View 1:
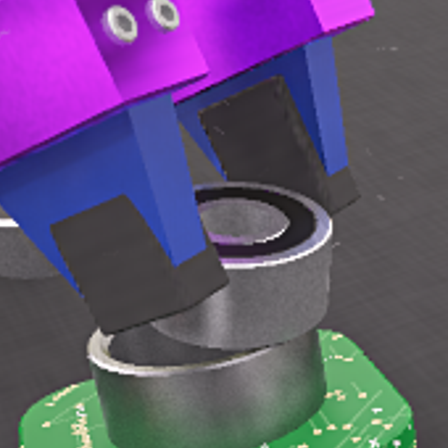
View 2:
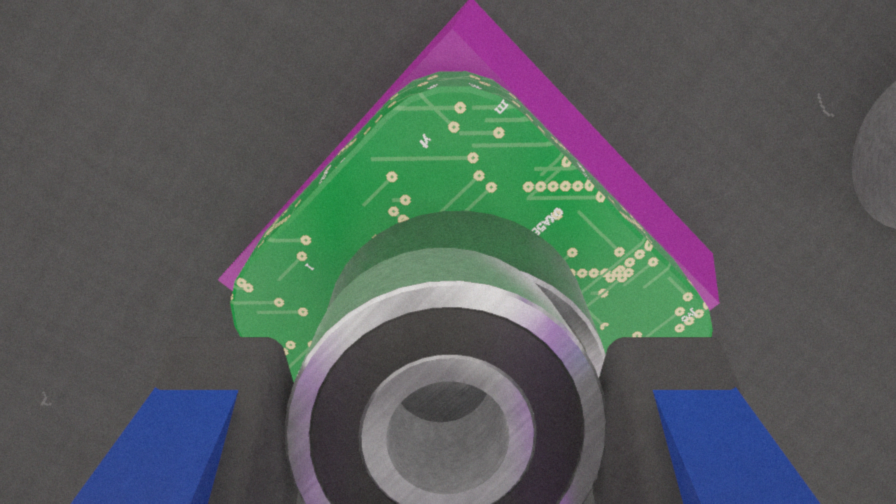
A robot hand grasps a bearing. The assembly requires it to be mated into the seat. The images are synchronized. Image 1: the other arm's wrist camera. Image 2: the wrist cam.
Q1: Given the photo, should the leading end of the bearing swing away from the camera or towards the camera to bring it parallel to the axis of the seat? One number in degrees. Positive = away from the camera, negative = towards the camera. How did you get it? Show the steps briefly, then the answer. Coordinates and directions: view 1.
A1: If it were straight, the bearing would be seen about 70° from end-on
It's seen about 60° from end-on
Its rear end leans 70 - 60 = 10° towards the camera, so its leading end points away from the camera
=> -10

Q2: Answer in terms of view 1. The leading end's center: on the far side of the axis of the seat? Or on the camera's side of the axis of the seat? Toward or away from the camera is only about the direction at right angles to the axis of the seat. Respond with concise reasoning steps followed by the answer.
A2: View 1: leading end at (235, 299), seat at (202, 322)
View 2: leading end at (441, 376), seat at (458, 396)
Let g be the gap along the axis, d the offset away from view 1's camera, and s the offset to the right in view 1
s ≈ 5.7 mm
In view 1 it looks 2.6 mm out along the axis: 0.93 g + 0.36 d - 0.01 s = 2.6
In view 2 it looks -1.8 mm across the axis (right is positive): -0.81 d - 0.59 s = -1.8
Solving: g = 3.6 mm, d = -1.9 mm
=> Camera's side

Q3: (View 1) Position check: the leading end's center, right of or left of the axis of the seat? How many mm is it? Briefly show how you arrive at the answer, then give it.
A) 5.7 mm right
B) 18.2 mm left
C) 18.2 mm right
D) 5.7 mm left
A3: Leading end at (235, 299), seat at (202, 322)
Gap along the axis ≈ 3.5 mm
Pushed straight in, it lands at (238, 319)
Its miss has a component of 36.7 px right
Scale that way ≈ 6.47 px/mm
Offset = 36.7 / 6.47 = 5.7 mm
=> A

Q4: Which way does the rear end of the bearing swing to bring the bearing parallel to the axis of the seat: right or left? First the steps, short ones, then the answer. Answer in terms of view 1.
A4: Leading end at (235, 299)
10 mm back along its center line: (235, 241)
If it were straight, that would be at (223, 238)
The difference has a component of 10.4 px right
At about 6.68 px/mm, that's 10.4 / 6.68 = 1.6 mm
Its rear end leans asin(1.6 / 10) = 9° that way, so its leading end points left
=> Left
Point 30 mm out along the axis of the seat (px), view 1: (164, 136)
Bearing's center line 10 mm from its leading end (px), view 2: (446, 419)
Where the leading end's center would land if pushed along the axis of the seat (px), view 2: (441, 357)

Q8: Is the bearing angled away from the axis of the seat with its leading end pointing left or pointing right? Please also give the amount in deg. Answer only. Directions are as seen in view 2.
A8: 3 degrees left

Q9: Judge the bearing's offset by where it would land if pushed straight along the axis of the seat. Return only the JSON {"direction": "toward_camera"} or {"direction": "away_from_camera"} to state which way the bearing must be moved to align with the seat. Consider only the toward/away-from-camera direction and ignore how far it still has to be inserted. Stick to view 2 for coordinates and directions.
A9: {"direction": "away_from_camera"}

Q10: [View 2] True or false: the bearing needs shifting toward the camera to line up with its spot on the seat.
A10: False
